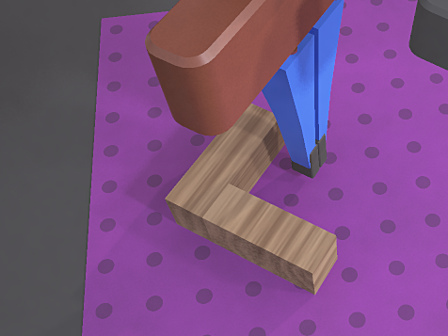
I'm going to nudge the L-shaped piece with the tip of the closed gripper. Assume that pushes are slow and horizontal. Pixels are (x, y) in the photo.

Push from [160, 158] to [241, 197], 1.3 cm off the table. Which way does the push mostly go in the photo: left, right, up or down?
right

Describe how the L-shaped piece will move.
It slides along with almost no turn.
